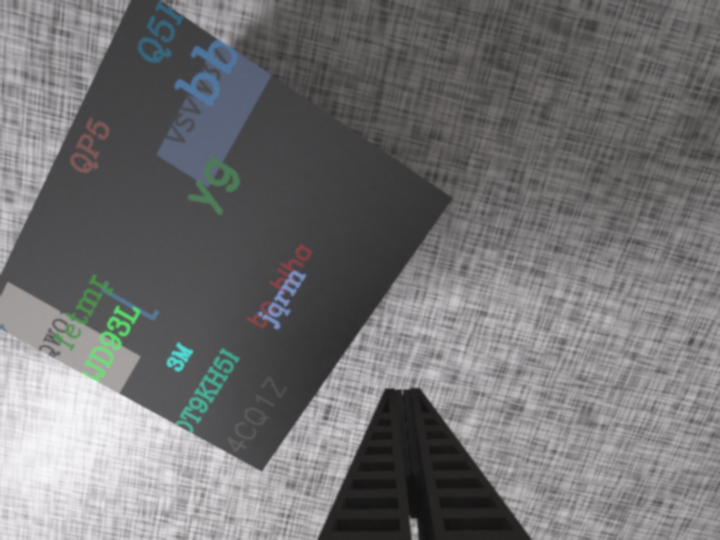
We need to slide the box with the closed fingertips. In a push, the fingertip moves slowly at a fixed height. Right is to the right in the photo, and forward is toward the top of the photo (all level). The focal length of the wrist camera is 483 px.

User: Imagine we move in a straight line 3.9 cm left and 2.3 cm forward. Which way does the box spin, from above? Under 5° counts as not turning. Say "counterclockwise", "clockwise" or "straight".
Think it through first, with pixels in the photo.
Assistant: The push goes from [401, 409] to [262, 332].
In the photo, it goes mostly left.
The center of mass is at [243, 233]. Projected to the push's height, it's at [227, 245].
The push's line passes below the center of mass.
Pushing left, below the center of mass, turns it clockwise.
Answer: clockwise

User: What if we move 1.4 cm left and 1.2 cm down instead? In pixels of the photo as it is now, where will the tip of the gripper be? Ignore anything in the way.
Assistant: [352, 388]

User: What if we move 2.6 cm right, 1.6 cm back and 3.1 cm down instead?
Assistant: [467, 402]

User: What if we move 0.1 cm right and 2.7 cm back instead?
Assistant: [404, 490]

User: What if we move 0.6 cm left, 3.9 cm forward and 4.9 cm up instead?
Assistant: [392, 357]
